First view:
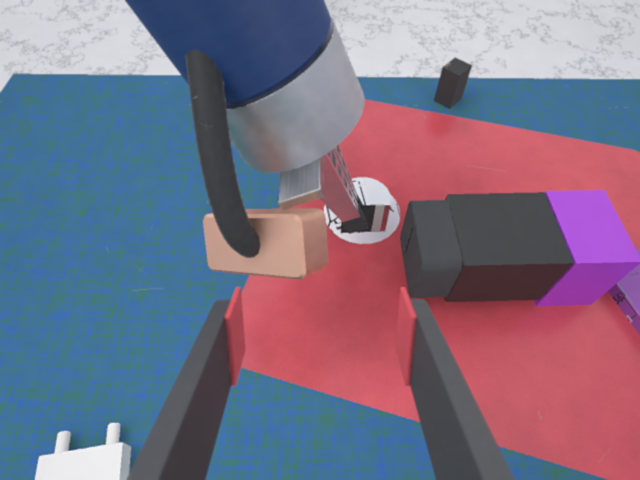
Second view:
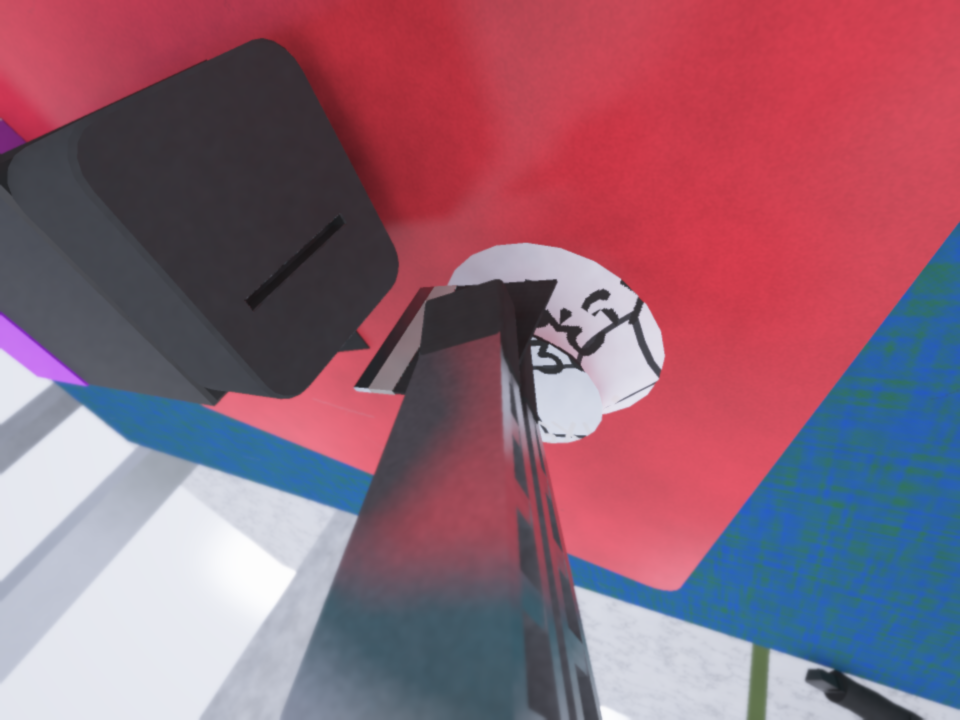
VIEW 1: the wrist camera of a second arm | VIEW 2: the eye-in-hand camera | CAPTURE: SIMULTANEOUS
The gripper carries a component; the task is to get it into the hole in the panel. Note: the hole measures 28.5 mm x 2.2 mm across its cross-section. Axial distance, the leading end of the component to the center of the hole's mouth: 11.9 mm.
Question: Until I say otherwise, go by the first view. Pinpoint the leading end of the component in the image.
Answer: (387, 218)
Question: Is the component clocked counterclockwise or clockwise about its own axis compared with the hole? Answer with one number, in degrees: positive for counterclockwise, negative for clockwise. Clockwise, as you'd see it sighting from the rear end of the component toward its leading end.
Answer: 5
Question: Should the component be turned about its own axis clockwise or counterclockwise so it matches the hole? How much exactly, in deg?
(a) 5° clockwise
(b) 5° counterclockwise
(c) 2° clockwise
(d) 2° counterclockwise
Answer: a
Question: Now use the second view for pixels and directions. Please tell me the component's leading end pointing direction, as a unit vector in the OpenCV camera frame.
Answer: [-0.82, -0.03, 0.57]
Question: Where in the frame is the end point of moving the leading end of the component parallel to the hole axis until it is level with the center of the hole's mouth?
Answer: (349, 334)
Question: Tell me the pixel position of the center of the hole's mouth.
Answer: (300, 258)
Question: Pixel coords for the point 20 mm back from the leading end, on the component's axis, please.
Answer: (471, 336)
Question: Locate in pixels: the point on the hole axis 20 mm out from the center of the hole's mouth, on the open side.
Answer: (377, 251)
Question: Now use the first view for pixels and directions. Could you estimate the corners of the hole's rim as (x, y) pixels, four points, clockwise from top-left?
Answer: (412, 227), (412, 229), (405, 253), (404, 251)
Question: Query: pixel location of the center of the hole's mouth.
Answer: (408, 240)
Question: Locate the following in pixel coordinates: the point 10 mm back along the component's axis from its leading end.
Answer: (373, 218)
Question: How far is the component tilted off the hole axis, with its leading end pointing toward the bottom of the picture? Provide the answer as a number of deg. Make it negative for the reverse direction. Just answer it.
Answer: -1
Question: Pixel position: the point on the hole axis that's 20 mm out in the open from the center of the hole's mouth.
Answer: (378, 241)
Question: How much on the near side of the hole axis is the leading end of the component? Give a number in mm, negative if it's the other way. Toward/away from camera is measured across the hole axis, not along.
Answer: -10.6
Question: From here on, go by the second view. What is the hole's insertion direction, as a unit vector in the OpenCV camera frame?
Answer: [-0.85, -0.05, 0.53]
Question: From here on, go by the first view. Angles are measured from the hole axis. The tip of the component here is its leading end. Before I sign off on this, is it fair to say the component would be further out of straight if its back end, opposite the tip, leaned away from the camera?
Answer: No
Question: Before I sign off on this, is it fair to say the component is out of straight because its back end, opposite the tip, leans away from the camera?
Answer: No
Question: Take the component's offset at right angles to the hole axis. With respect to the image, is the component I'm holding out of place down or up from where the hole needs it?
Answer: up
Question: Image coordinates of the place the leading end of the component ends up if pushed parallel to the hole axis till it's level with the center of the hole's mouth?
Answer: (404, 217)
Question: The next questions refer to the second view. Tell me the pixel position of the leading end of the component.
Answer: (390, 335)
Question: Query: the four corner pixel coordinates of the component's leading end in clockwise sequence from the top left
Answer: (420, 287), (422, 291), (356, 390), (353, 387)
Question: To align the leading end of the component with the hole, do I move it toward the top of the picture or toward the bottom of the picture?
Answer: up
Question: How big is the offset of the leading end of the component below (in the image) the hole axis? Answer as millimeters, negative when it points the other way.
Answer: 15.5
